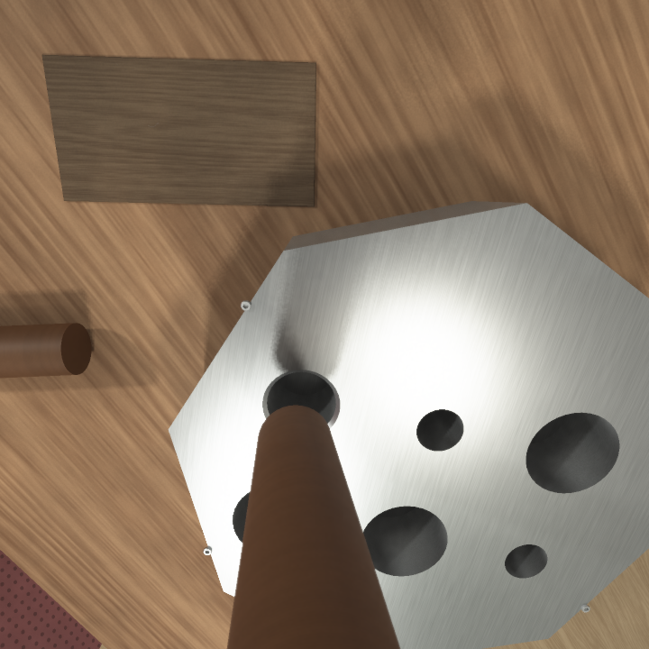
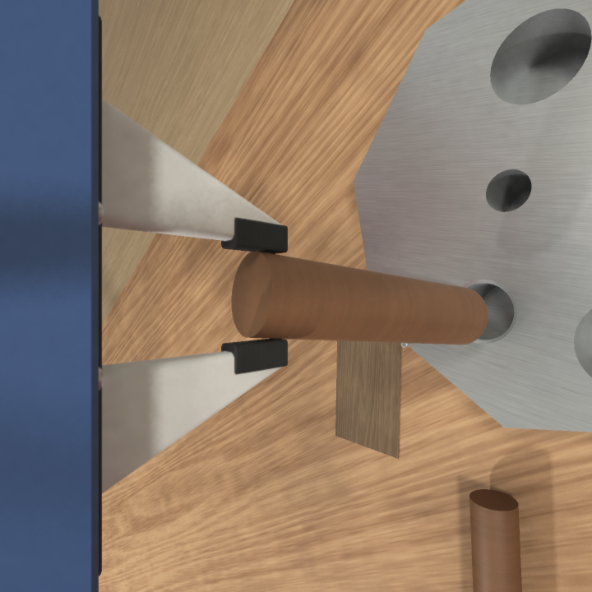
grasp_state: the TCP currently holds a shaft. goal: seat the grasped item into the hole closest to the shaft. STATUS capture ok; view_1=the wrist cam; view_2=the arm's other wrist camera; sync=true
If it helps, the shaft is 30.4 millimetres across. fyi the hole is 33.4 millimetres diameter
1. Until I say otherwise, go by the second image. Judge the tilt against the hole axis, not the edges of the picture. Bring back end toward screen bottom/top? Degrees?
Toward screen bottom, 6°
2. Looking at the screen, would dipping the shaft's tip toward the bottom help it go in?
No
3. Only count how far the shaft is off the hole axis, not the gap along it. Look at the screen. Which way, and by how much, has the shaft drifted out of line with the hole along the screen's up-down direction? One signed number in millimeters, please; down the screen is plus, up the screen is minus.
+1.5 mm
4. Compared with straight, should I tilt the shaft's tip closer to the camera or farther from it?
Farther from the camera.
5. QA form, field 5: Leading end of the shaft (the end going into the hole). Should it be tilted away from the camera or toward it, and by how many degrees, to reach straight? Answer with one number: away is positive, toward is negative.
10°
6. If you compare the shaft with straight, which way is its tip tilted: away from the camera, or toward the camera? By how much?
Toward the camera, 10 degrees
